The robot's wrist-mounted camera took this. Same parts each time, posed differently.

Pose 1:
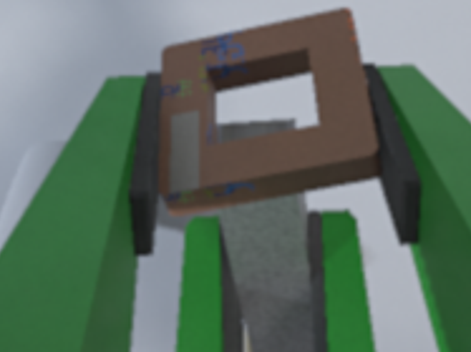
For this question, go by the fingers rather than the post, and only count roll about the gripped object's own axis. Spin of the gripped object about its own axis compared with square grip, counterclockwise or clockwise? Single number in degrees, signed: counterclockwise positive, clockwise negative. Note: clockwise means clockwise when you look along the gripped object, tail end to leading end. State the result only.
-0.1
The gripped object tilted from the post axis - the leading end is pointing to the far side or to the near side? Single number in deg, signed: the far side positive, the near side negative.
-0.8
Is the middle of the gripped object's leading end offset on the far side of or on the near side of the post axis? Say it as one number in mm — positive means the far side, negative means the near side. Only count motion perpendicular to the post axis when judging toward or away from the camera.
1.9
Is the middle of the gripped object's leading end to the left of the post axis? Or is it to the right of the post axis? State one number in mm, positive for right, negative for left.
2.6
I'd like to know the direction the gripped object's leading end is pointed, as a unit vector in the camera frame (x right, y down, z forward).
[0.26, 0.69, 0.67]
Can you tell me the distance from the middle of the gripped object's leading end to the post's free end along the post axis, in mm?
2.7

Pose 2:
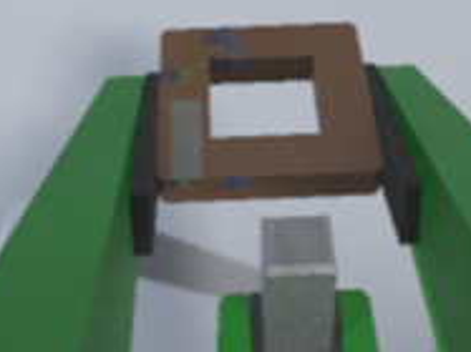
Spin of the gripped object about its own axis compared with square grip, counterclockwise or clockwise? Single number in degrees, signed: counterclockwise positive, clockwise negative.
0.0
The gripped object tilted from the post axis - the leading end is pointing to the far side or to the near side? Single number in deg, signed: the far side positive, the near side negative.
0.0
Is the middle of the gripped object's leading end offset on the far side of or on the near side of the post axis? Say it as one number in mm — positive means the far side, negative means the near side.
-1.2
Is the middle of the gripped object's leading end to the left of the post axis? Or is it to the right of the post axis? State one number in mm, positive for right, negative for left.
-5.5
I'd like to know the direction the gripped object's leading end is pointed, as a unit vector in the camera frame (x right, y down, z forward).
[0.03, 0.72, 0.70]
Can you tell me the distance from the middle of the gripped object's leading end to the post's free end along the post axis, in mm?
29.7

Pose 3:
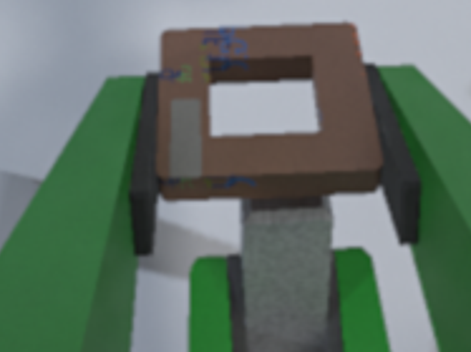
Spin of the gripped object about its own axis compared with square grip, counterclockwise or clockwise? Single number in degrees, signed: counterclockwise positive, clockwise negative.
0.0
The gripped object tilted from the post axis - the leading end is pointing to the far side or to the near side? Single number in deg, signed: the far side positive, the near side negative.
0.0
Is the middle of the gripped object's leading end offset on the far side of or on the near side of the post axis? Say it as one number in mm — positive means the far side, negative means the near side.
11.2
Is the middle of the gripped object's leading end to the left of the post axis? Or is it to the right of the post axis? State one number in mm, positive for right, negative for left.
-2.8
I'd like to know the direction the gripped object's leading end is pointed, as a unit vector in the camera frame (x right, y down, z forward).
[0.03, 0.72, 0.69]
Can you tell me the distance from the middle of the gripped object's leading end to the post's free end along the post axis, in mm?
0.2

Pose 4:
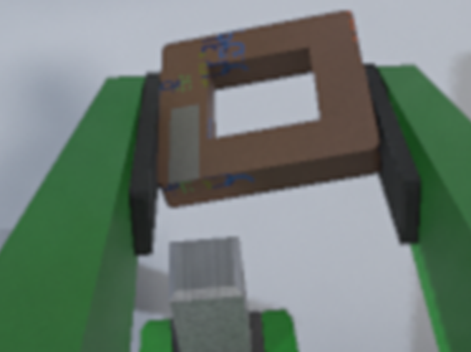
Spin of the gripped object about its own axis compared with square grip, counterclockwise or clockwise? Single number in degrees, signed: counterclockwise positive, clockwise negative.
-0.3
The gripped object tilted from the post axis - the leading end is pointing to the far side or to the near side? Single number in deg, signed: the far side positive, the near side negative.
-2.8
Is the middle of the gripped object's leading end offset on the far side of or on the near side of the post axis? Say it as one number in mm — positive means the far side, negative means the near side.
1.7
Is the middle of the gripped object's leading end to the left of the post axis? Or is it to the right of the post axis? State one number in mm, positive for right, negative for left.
12.1
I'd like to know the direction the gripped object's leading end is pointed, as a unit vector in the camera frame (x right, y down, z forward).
[0.22, 0.73, 0.64]
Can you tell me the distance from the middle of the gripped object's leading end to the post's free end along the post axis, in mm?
29.7

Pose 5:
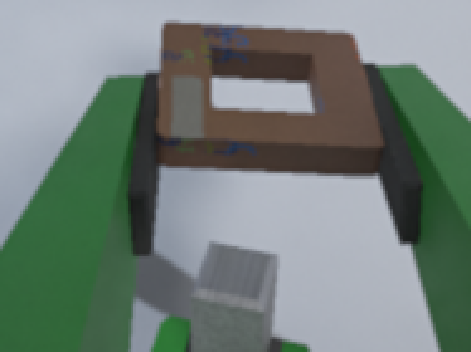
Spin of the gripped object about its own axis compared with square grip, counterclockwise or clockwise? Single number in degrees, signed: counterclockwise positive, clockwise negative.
0.7
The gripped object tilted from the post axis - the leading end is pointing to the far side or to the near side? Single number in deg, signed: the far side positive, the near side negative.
-6.8
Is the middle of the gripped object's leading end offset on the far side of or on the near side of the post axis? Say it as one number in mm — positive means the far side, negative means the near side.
3.2
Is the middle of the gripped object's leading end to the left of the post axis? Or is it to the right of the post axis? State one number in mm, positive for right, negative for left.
2.5
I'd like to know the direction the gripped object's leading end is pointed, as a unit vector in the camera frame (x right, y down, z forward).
[-0.09, 0.84, 0.54]
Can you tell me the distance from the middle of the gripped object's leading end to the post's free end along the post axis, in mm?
31.3

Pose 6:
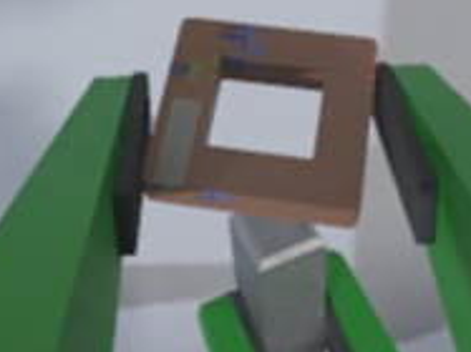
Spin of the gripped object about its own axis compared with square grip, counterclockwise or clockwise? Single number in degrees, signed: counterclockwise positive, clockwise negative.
-11.8
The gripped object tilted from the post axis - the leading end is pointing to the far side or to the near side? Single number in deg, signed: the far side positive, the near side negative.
5.5
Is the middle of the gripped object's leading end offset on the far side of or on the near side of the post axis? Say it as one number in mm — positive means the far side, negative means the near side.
1.0
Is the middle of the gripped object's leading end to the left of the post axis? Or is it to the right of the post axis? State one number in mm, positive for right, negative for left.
-0.7
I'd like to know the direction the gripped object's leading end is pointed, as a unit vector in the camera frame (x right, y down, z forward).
[0.03, 0.61, 0.79]
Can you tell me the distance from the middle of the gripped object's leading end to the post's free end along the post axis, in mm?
23.1

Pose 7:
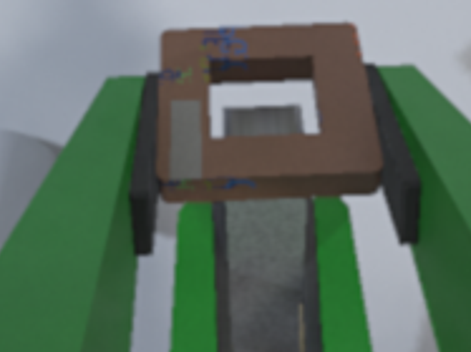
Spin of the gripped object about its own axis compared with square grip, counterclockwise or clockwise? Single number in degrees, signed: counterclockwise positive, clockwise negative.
0.0
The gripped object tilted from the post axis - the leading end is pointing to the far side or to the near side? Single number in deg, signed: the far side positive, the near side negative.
0.0
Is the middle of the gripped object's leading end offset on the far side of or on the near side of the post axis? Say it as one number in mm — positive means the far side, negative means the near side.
0.0
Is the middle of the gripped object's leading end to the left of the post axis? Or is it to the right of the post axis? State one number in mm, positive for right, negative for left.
0.0
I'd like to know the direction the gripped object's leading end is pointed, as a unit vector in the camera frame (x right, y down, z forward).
[0.03, 0.72, 0.70]
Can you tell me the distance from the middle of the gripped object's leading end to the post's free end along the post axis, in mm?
2.0
